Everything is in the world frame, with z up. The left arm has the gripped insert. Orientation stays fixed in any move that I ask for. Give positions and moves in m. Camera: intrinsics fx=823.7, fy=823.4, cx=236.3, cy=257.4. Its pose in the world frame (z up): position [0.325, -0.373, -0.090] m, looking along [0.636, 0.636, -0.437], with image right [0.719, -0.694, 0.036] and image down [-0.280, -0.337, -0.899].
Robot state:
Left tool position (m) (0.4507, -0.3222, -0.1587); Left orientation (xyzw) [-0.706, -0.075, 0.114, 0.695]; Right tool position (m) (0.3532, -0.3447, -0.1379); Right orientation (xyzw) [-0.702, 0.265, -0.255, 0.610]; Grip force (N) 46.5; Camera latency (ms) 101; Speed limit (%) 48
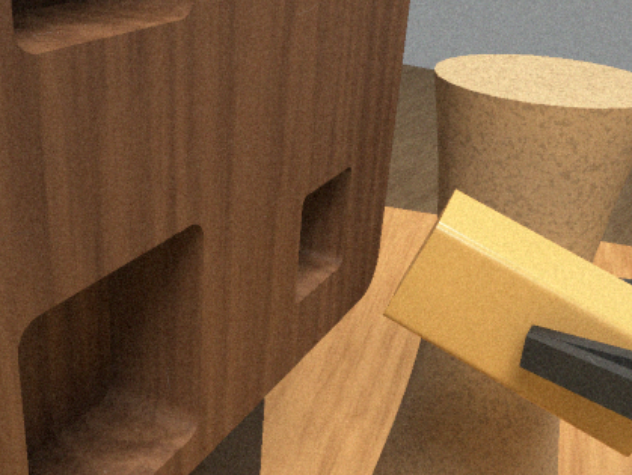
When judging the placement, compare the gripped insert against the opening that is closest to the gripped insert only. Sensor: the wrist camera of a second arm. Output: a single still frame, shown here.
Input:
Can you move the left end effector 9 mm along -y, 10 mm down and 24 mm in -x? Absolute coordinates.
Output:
(0.4267, -0.3312, -0.1687)
